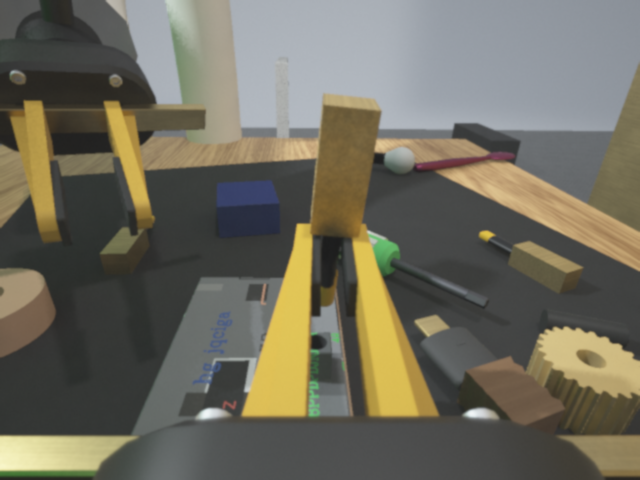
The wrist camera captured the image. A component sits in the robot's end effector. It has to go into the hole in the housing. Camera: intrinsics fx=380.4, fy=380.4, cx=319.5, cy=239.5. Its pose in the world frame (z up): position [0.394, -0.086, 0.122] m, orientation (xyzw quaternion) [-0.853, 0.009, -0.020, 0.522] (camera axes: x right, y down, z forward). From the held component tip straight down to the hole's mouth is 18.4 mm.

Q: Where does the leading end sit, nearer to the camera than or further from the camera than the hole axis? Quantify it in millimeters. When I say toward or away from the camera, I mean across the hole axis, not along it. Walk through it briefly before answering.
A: Leading end at (323, 300), hole at (316, 341)
Gap along the axis ≈ 18.4 mm
Pushed straight in, it lands at (321, 341)
Its miss has a component of 0.1 px further from the camera
Scale that way ≈ 1.91 px/mm
Offset = 0.1 / 1.91 = 0.1 mm
Final answer: 0.1 mm further

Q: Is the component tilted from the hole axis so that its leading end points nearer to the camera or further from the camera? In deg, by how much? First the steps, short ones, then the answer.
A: If it were straight, the component would be seen about 54° from end-on
It's seen about 50° from end-on
Its back end leans 54 - 50 = 4° nearer to the camera, so its leading end points further from the camera
Final answer: 4 deg further

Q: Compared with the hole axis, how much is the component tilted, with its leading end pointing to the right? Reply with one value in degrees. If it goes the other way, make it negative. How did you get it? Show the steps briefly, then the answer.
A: Leading end at (323, 300)
50 mm back along its center line: (342, 159)
If it were straight, that would be at (328, 154)
The difference has a component of 14.3 px to the right
At about 3.61 px/mm, that's 14.3 / 3.61 = 4.0 mm
Its back end leans asin(4.0 / 50) = 5° that way, so its leading end points to the left
Final answer: -5

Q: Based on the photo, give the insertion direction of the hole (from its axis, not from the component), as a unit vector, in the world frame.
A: [0.00, 0.00, -1.00]

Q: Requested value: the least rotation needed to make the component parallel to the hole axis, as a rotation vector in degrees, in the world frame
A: [-4, -4, 0]
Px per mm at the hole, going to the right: 2.8
